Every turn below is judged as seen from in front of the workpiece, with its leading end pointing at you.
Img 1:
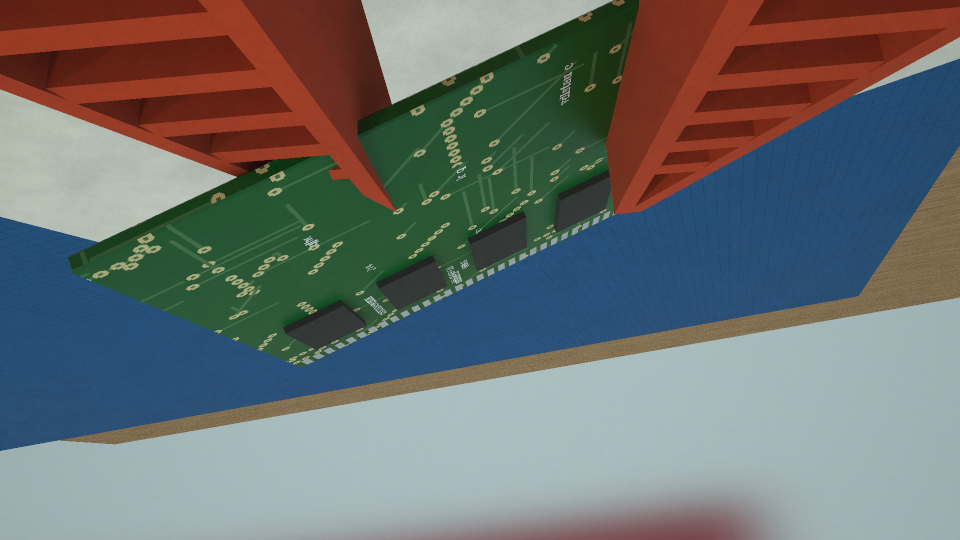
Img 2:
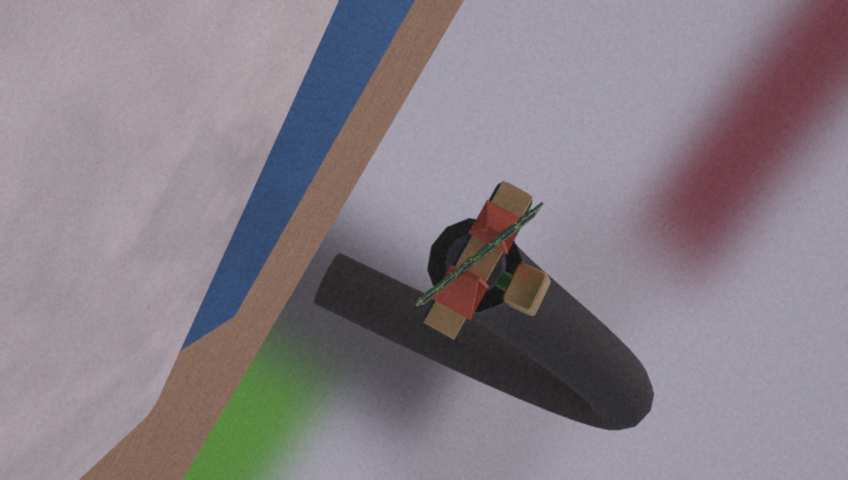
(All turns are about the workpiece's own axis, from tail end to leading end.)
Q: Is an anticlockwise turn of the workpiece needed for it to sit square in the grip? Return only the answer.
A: Yes
